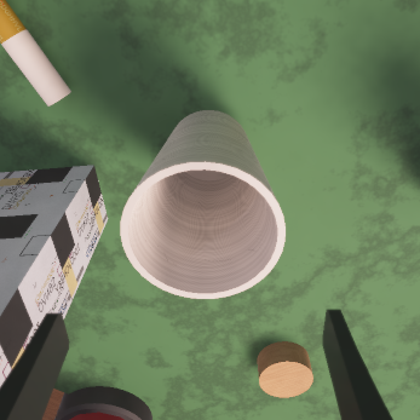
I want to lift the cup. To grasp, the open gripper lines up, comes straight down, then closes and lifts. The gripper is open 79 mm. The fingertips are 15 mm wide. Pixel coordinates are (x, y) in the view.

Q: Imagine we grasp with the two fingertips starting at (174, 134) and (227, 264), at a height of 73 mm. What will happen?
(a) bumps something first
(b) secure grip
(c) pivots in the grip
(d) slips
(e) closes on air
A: b
